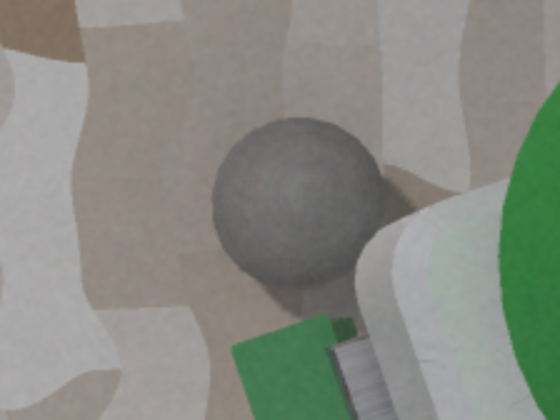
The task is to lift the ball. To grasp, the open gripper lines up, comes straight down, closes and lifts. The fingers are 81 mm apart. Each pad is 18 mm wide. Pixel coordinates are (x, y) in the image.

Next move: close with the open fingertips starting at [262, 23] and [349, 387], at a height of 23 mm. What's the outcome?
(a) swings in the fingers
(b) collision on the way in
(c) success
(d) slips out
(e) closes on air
c
